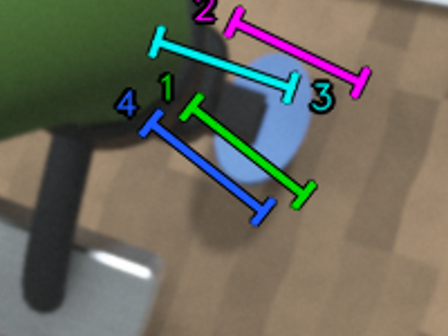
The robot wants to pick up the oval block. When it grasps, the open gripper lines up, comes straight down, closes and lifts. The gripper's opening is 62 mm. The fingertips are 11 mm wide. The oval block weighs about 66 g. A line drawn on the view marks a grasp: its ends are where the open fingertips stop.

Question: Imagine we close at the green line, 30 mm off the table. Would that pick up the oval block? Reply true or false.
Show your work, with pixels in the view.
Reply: Open fingertips: [191, 107] and [304, 195]
Way in: clear.
The fingers overlap it by 13 mm from their tips.
Width at the pads: 35 mm
Once gripped, the pads press on it about 15° from head-on.
Weight: about 66 g
Center of mass: [262, 121], 15 mm horizontally from the middle of where it's gripped
The pads can hold that.
Answer: true
